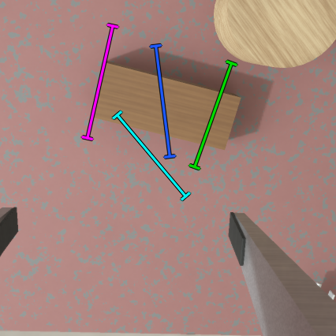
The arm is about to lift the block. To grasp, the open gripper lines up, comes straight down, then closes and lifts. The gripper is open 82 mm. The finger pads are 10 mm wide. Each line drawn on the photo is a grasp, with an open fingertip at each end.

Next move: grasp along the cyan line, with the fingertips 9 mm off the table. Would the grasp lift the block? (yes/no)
no
